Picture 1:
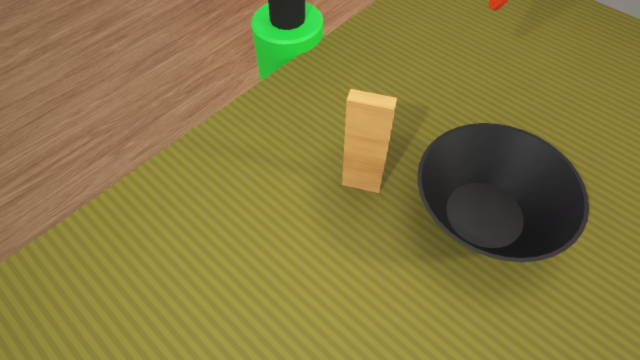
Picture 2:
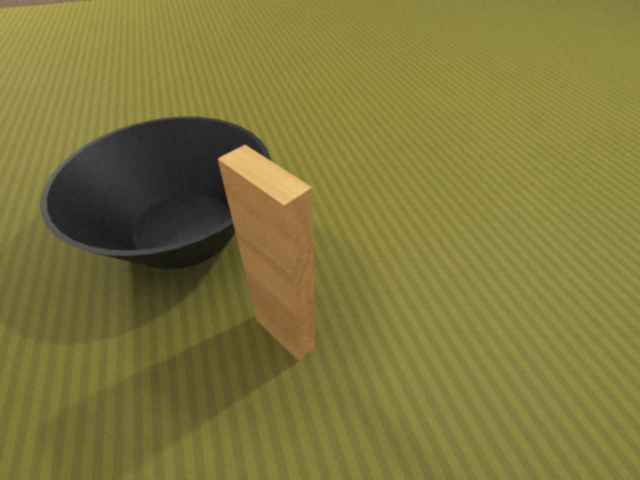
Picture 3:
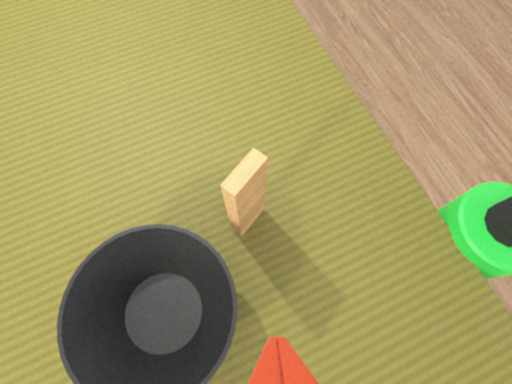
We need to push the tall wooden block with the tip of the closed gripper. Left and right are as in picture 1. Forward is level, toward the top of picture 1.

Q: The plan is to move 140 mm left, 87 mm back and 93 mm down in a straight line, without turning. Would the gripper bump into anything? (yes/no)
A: yes
